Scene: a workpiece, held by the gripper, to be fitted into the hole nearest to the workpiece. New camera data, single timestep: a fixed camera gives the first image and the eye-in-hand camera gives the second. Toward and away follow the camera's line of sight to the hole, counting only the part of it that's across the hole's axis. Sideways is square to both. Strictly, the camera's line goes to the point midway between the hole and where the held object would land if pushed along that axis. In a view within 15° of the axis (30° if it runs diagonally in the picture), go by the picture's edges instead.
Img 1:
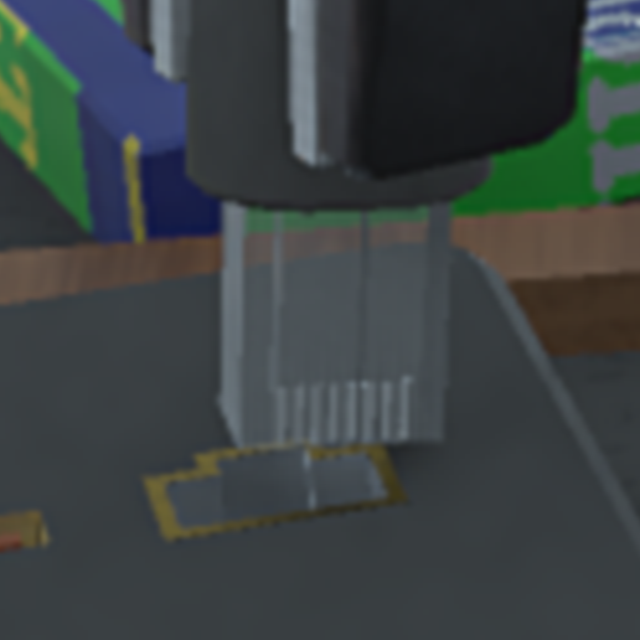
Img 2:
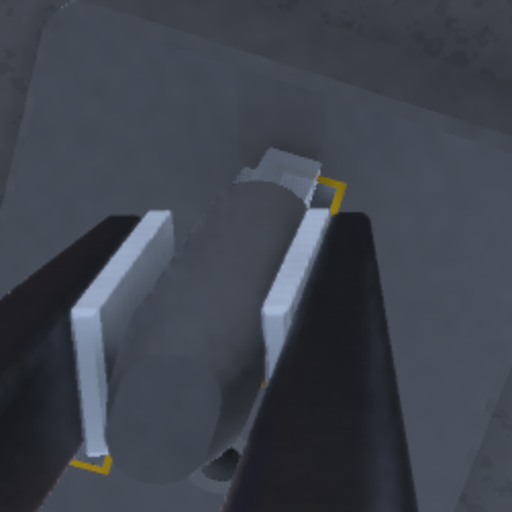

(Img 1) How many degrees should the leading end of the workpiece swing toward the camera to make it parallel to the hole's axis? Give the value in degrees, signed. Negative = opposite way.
-1

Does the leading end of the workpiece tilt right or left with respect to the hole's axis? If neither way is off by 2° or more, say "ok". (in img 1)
Left

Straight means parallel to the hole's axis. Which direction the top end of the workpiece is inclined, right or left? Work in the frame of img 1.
It is inclined to the right.

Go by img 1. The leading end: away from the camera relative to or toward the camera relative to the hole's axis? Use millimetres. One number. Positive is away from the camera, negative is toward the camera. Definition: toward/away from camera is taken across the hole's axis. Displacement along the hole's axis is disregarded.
2.8

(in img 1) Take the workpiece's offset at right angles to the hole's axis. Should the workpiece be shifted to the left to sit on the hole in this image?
Yes

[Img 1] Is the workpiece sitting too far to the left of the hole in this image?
No
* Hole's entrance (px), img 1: (274,490)
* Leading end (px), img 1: (330,427)
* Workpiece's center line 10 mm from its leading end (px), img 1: (335,261)
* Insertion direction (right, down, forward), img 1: [0.11, 0.88, 0.46]
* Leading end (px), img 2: (283,197)
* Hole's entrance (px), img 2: (297,220)
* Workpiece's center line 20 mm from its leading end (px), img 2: (241,274)
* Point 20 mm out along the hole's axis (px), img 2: (253,317)
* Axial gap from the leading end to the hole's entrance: 2.3 mm
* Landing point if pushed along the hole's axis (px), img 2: (287,188)
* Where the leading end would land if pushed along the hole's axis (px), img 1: (334,464)

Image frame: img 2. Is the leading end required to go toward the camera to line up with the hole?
No

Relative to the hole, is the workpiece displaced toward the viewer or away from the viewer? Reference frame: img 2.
Toward the viewer
